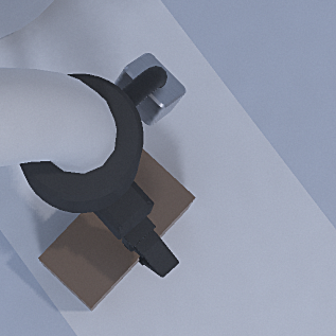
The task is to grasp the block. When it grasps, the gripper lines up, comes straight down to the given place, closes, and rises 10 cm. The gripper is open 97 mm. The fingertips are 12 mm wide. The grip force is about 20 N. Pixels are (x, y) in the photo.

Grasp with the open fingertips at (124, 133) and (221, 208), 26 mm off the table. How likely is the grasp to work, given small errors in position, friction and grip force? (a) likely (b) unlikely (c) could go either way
b
